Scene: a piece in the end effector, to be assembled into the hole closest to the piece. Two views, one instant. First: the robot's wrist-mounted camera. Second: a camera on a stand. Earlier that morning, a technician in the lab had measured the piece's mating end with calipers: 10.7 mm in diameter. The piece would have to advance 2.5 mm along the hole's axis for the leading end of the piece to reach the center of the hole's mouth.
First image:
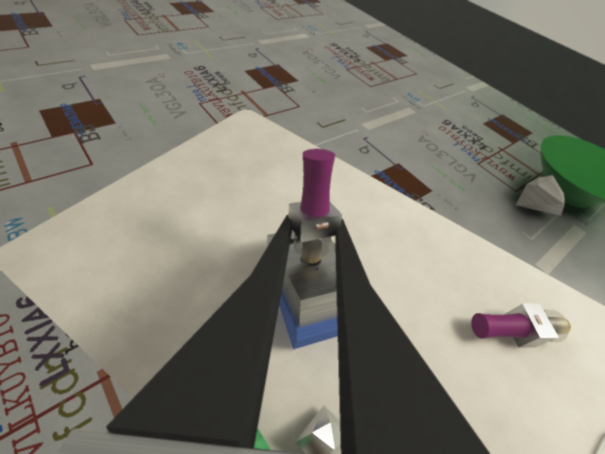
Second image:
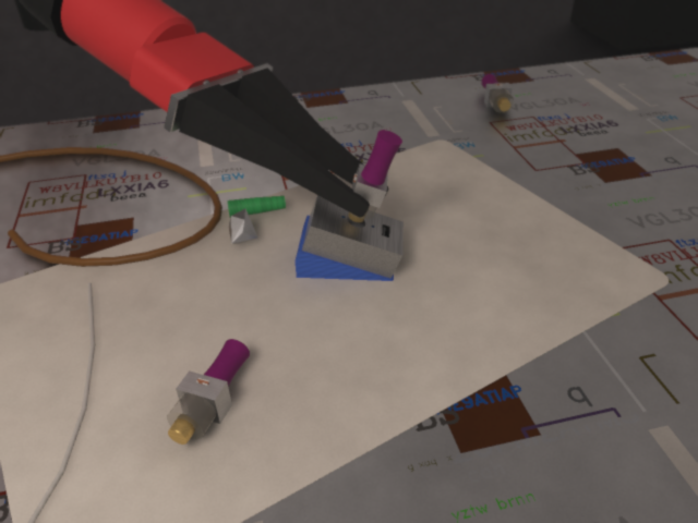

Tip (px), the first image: (311, 257)
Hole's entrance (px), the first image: (310, 259)
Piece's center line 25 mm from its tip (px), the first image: (314, 219)
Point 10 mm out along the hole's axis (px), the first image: (311, 245)
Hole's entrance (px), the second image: (356, 221)
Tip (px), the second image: (355, 217)
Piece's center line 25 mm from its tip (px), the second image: (369, 185)
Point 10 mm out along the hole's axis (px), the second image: (361, 209)
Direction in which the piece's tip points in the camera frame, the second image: [-0.32, 0.72, 0.62]
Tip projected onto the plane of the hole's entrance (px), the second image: (354, 220)
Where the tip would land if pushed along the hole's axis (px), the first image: (311, 260)
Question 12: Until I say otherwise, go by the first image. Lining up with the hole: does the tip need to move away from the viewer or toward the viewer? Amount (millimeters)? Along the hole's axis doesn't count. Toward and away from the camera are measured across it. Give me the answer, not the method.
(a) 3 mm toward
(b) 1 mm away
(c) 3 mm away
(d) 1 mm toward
b
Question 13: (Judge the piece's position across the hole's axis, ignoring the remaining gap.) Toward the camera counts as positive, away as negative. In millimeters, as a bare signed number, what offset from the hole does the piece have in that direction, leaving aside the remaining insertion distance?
1
